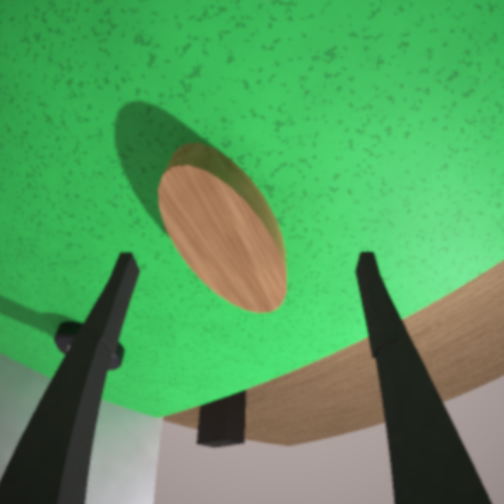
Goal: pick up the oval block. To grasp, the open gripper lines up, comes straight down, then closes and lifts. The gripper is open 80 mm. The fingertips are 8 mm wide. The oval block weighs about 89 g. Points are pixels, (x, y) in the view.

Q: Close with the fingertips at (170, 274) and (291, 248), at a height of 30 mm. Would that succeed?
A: No.
